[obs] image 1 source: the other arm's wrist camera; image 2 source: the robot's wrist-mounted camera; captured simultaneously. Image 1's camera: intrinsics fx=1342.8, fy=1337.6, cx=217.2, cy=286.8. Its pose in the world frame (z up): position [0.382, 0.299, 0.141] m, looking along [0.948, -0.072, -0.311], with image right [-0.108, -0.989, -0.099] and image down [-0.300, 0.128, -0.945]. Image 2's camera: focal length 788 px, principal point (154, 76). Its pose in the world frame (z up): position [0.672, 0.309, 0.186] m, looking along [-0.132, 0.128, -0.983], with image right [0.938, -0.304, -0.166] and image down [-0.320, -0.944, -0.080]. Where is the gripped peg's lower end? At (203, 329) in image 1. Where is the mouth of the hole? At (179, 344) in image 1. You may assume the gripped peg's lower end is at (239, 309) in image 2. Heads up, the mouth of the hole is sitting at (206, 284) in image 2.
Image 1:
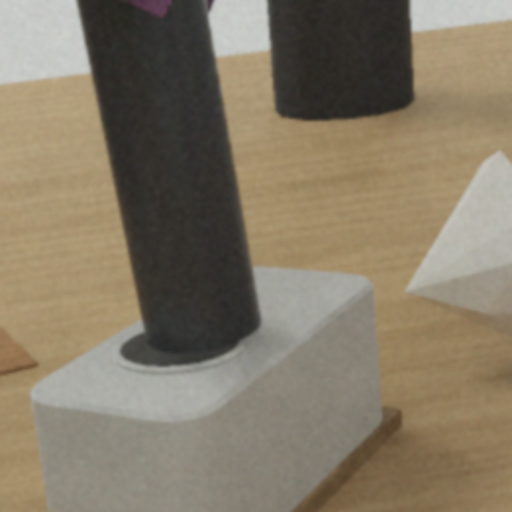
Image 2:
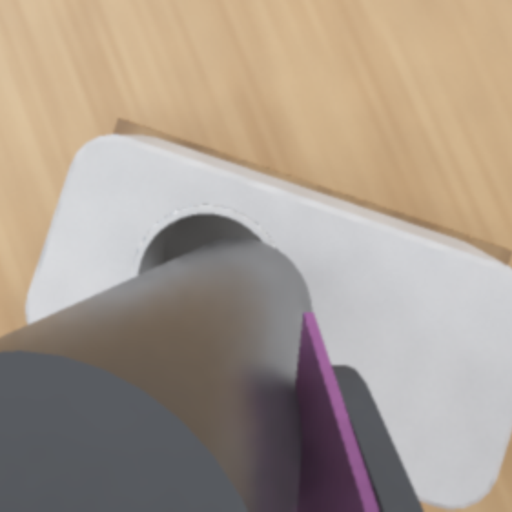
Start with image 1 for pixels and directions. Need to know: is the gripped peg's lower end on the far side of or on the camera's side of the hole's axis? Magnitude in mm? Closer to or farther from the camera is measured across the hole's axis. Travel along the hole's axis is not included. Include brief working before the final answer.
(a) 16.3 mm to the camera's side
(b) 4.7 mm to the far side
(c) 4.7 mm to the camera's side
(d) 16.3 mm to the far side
Tip at (203, 329), hole at (179, 344)
Gap along the axis ≈ 1.1 mm
Pushed straight in, it lands at (204, 333)
Its miss has a component of 7.5 px away from the camera
Scale that way ≈ 1.6 px/mm
Offset = 7.5 / 1.6 = 4.7 mm
So: b
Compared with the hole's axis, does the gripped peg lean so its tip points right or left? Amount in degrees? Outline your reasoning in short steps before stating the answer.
Tip at (203, 329)
50 mm back along its center line: (161, 104)
If it were straight, that would be at (178, 101)
The difference has a component of 17.9 px left
At about 4.9 px/mm, that's 17.9 / 4.9 = 3.7 mm
Its rear end leans asin(3.7 / 50) = 4° that way, so its tip points right
So: right, 4 degrees
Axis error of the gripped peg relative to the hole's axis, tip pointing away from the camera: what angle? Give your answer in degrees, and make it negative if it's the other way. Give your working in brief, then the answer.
If it were straight, the gripped peg would be seen about 70° from end-on
It's seen about 69° from end-on
Its rear end leans 70 - 69 = 1° towards the camera, so its tip points away from the camera
So: 1
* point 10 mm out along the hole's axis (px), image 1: (174, 300)
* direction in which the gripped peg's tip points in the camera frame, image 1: [0.17, 0.93, 0.33]
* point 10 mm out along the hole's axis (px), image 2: (200, 295)
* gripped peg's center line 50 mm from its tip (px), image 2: (196, 371)
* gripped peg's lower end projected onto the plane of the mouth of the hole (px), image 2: (240, 308)
